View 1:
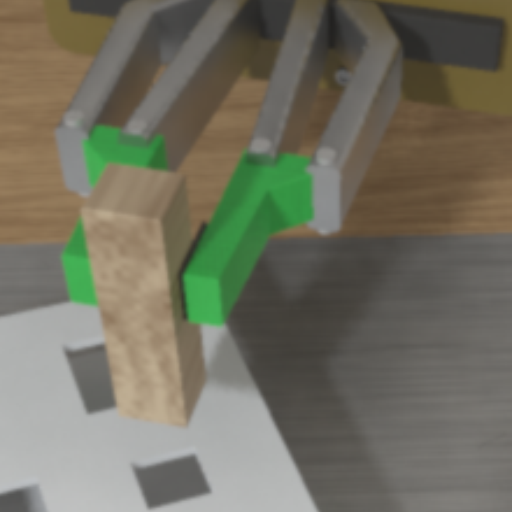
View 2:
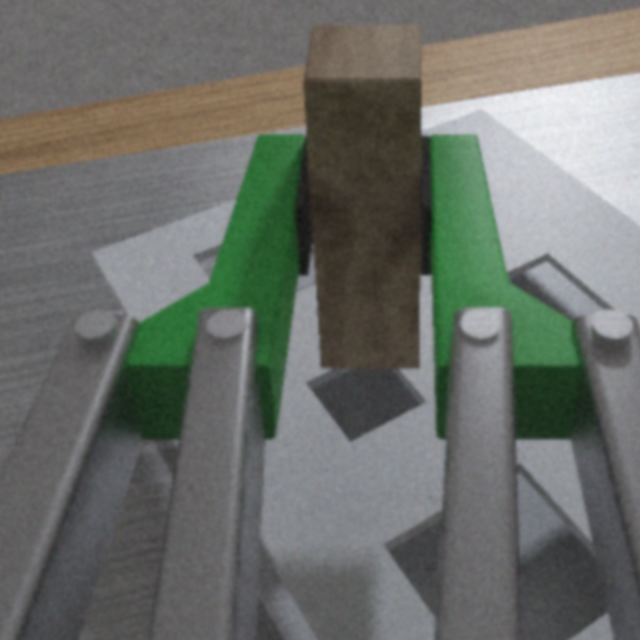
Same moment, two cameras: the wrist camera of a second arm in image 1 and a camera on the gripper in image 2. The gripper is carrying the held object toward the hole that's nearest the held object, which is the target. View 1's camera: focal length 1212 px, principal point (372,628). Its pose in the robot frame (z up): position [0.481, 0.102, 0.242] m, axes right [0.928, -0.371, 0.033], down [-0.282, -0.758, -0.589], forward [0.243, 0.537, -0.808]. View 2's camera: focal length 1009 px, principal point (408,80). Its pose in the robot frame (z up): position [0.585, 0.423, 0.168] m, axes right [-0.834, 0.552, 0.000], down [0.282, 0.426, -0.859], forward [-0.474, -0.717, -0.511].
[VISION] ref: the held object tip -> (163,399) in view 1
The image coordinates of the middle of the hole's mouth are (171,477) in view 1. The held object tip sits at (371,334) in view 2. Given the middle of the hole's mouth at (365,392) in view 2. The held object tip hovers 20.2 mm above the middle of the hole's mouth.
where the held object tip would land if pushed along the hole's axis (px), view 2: (373,416)
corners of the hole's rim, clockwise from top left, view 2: (305,382), (379,346), (427,401), (350,442)
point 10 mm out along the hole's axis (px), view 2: (364,353)
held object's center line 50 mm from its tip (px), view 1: (137,215)
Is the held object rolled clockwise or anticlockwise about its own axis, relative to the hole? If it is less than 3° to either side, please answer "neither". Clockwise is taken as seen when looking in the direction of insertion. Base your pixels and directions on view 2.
clockwise
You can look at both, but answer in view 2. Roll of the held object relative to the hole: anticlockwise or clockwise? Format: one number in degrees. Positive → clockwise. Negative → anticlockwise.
33
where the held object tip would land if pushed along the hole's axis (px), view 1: (172,459)
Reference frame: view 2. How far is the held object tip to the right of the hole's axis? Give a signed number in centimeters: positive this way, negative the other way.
0.14
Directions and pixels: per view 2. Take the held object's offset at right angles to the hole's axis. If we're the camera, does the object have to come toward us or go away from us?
away from us
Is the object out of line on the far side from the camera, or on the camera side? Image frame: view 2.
On the camera side, 5.8 mm.
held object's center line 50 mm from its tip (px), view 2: (365,84)
